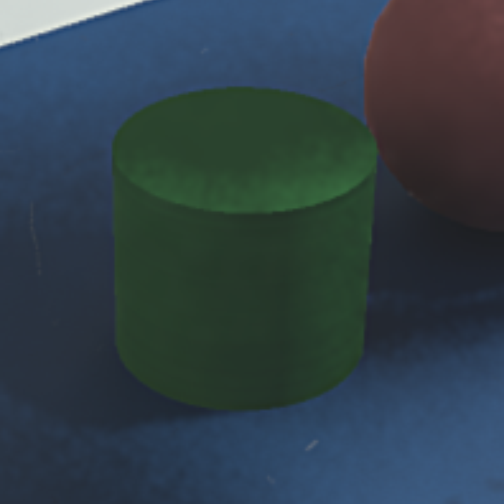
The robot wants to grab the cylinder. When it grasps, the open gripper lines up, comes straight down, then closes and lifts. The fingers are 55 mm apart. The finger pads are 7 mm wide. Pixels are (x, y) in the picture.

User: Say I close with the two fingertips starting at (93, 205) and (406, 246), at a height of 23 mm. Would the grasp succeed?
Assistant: Yes.
